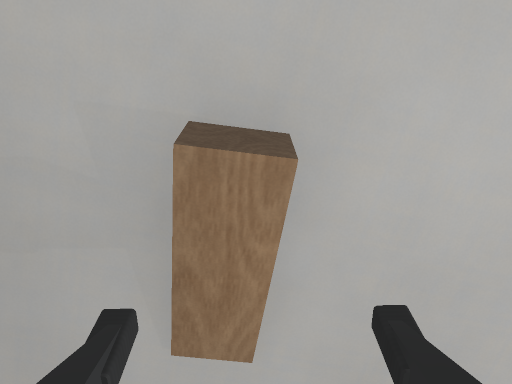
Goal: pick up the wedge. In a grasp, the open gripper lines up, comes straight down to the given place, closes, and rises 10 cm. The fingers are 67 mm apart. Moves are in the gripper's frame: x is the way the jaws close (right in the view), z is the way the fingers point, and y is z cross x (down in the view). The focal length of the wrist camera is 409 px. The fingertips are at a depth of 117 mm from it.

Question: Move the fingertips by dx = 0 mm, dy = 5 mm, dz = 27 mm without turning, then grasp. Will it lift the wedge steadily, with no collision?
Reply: Yes
